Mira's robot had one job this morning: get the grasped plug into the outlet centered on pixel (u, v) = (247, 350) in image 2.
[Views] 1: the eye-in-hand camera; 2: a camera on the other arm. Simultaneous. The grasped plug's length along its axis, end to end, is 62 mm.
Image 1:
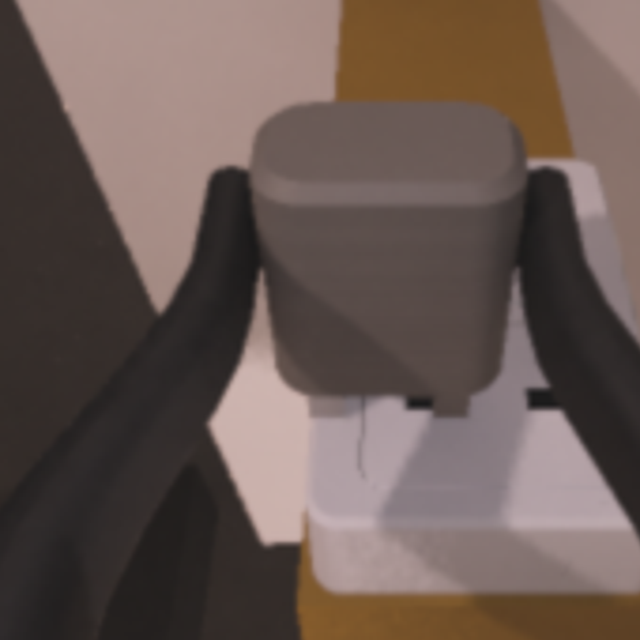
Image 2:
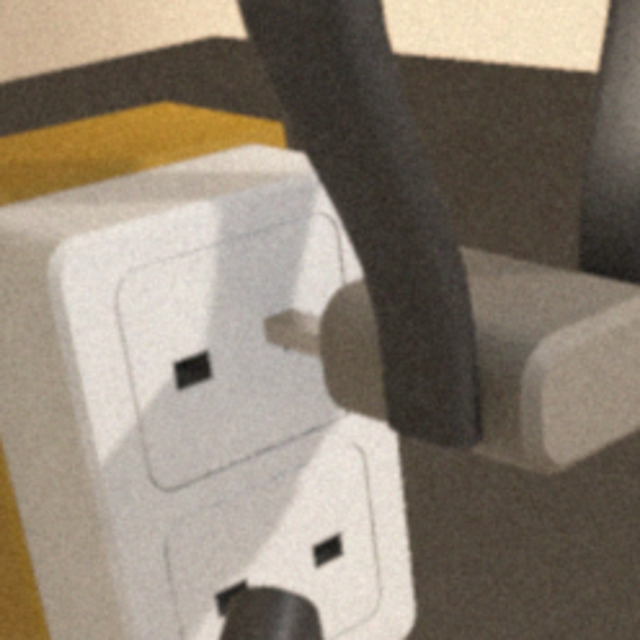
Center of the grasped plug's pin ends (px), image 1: (388, 410)
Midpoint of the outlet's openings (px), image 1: (485, 399)
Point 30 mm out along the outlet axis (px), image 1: (499, 288)
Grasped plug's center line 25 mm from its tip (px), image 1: (388, 320)
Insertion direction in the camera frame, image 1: [0.00, 0.73, 0.68]
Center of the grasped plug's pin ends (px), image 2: (326, 306)
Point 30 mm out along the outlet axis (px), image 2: (376, 389)
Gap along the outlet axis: 0 mm
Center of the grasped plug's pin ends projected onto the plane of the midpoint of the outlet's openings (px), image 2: (325, 306)
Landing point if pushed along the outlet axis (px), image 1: (388, 411)
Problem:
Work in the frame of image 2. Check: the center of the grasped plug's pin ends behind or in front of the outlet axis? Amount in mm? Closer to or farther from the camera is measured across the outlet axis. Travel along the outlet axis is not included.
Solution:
14 mm behind
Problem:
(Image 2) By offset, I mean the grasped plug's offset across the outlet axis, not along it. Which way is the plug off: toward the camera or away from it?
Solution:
Away from the camera, 14 mm.
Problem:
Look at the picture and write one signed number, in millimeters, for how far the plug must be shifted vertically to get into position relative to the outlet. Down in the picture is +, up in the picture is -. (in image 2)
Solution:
+10 mm
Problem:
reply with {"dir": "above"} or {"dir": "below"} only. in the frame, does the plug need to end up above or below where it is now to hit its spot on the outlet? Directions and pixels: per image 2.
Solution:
{"dir": "below"}
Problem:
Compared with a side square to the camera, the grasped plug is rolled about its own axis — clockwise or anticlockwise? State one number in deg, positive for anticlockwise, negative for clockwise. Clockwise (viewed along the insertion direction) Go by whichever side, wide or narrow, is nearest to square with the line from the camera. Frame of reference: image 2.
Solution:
26.3
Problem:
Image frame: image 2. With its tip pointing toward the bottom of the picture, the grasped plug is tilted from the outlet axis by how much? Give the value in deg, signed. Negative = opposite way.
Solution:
0.0
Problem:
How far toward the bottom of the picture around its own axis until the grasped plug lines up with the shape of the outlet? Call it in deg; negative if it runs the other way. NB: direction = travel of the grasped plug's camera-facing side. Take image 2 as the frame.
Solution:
0.0
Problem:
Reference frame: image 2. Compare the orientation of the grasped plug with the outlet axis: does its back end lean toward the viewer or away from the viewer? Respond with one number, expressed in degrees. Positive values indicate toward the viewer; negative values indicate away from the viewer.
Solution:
0.0
